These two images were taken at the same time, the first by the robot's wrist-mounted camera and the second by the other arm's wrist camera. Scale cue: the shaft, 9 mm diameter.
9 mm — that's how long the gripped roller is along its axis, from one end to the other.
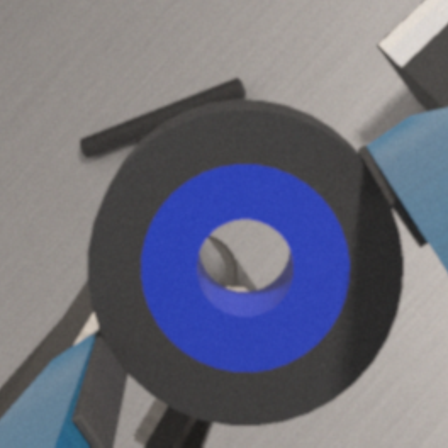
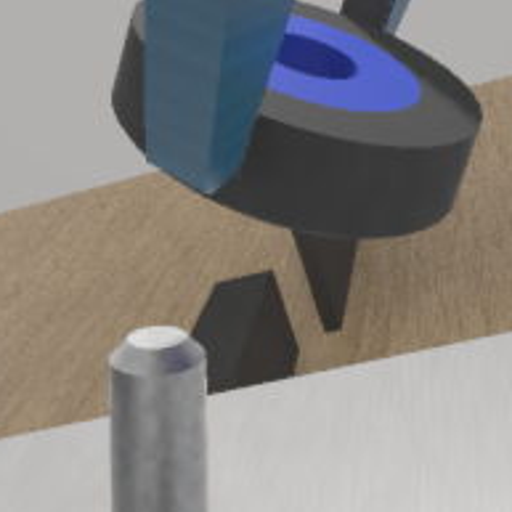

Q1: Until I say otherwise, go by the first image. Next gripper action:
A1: Swing the gripped roller's rear end 5° to the left and 23° toward the top of the picture, pivoting on its leading end. Move the gripped roller 12.3 mm to the left and 3.8 mm toward the top of the picture. Then push it straight on.
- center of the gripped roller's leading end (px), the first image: (244, 246)
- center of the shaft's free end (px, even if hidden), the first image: (163, 236)
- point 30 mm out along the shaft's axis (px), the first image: (122, 196)
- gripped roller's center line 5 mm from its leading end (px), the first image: (244, 257)
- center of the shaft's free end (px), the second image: (157, 337)
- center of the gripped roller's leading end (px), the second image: (280, 138)
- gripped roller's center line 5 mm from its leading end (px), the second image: (294, 92)
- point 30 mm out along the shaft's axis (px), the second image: (150, 13)
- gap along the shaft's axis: 17.3 mm
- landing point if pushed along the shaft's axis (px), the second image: (286, 320)
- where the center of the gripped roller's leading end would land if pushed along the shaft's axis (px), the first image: (255, 265)

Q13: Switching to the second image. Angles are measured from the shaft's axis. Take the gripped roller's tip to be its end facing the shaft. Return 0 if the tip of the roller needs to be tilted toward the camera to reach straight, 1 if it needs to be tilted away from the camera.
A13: 0

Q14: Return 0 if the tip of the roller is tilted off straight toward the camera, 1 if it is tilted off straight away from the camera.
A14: 1
